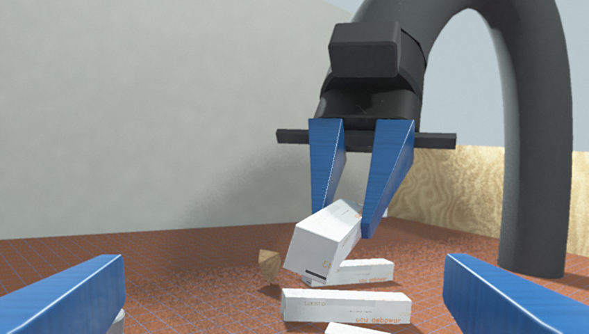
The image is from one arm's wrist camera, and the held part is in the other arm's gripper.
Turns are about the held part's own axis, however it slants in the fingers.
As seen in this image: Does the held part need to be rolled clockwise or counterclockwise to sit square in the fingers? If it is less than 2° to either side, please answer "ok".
counterclockwise
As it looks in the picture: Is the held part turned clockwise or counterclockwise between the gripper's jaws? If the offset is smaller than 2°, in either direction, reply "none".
clockwise
